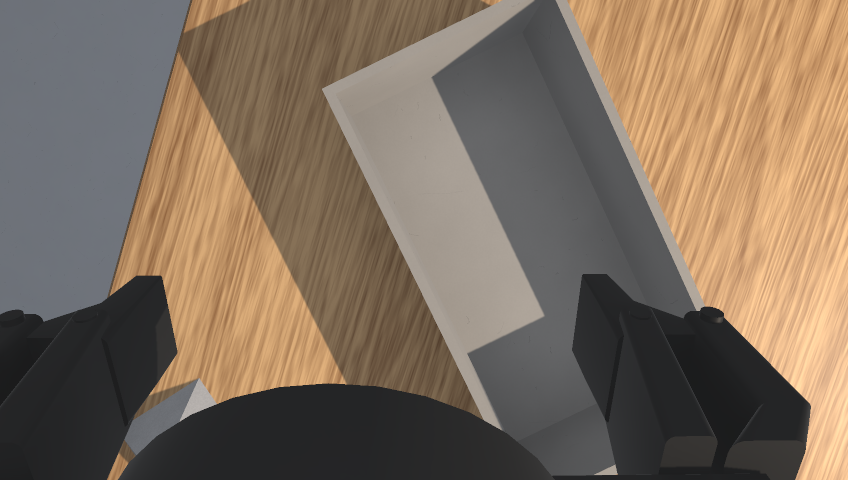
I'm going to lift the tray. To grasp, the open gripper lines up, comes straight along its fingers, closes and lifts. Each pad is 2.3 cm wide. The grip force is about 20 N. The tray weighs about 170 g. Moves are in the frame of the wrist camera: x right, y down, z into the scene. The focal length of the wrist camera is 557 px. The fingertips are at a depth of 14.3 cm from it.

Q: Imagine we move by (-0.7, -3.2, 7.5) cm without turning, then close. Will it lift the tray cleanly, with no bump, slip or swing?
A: No.
